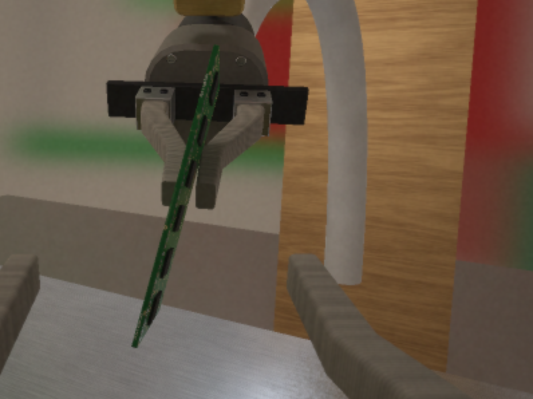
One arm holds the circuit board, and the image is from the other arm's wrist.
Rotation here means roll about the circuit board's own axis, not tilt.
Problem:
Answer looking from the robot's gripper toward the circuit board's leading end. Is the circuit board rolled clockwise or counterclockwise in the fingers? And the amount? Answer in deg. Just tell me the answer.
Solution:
12° counterclockwise

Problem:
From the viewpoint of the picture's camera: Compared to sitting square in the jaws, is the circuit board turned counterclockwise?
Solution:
No

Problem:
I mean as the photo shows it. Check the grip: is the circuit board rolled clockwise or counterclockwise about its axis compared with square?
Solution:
Clockwise
